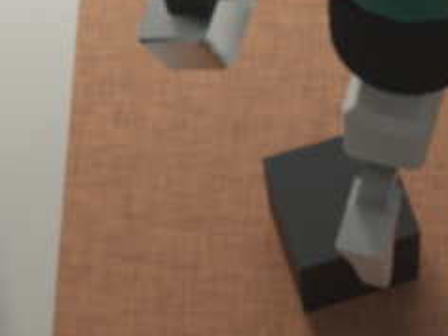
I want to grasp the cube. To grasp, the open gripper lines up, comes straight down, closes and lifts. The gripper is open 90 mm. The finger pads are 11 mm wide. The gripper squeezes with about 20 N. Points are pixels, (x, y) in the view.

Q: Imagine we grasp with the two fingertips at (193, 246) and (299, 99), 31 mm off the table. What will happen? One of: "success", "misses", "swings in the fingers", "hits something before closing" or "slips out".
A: misses
